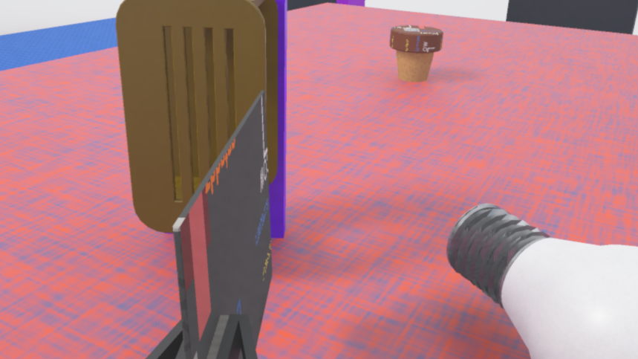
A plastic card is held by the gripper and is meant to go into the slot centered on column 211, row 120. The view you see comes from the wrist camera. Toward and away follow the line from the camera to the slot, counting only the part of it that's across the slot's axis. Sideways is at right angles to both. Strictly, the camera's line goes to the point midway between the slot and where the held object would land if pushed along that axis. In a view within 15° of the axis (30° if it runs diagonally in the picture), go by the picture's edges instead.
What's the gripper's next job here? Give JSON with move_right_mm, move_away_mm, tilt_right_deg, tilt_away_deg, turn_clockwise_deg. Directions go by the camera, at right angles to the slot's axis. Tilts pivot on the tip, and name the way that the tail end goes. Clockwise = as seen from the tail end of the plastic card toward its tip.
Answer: {"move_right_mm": -22.2, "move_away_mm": -2.7, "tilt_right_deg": 2, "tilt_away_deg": 4, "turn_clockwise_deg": 2}

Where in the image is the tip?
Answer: (267, 186)

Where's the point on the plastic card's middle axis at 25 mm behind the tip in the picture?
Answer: (254, 224)

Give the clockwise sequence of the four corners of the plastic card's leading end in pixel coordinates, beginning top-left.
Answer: (261, 95), (265, 95), (272, 270), (269, 270)

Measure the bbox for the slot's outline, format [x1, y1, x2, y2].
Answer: [204, 28, 218, 202]

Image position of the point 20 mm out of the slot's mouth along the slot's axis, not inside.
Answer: (196, 144)

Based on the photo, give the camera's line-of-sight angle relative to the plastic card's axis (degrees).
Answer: 21.7

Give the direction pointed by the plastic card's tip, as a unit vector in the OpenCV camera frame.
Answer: [0.02, -0.29, 0.96]

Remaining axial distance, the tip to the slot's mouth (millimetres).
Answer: 20.9 mm

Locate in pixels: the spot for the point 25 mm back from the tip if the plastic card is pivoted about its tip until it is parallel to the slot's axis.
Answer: (254, 231)

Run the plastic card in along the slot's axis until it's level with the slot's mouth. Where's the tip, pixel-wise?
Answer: (275, 158)
